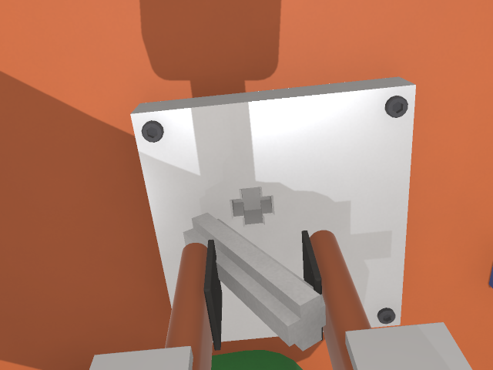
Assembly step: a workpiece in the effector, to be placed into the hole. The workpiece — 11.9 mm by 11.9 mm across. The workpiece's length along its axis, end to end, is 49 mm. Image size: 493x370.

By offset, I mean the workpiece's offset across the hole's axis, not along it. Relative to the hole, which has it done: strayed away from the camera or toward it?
away

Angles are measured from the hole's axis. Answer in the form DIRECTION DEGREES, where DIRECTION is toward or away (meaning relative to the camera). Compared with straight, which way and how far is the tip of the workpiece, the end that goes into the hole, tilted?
away 5.2

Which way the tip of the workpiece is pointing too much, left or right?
It points too much to the left.

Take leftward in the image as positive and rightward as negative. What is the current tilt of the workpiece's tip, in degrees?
30.8°

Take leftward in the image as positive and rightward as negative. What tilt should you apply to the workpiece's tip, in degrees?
-30.8°

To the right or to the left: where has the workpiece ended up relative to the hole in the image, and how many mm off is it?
To the left, 15.0 mm
